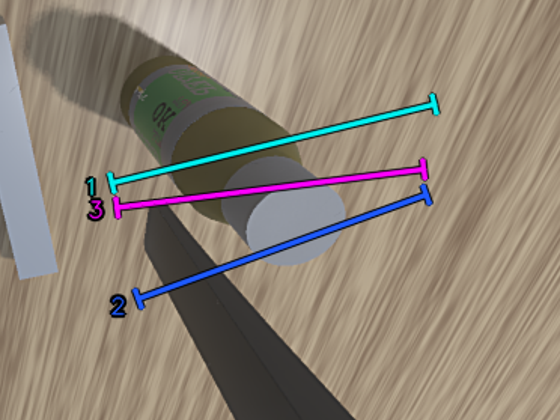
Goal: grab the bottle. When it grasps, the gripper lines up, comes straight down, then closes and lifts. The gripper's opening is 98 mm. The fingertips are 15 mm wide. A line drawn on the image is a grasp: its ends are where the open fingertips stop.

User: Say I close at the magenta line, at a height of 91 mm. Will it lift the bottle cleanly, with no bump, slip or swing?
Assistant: Yes
